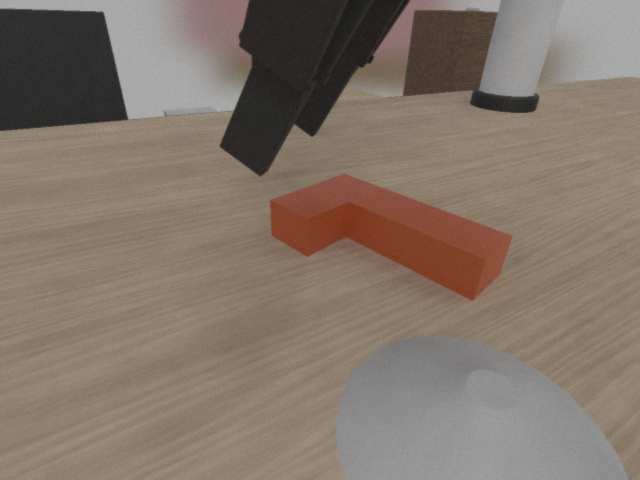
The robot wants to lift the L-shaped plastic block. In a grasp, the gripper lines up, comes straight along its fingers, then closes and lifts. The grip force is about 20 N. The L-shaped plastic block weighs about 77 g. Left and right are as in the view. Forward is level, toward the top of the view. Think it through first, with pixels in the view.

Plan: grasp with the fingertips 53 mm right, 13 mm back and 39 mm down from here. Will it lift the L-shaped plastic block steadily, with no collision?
Open fingertips: (359, 246) and (381, 198)
Their height above the table: 10 mm
Way in: clear.
The fingers overlap it by 20 mm from their tips.
Width at the pads: 45 mm
Once gripped, the pads press on it about 5° from head-on.
Weight: about 77 g
Center of mass: (377, 224)
The pads can hold that.
Answer: Yes.
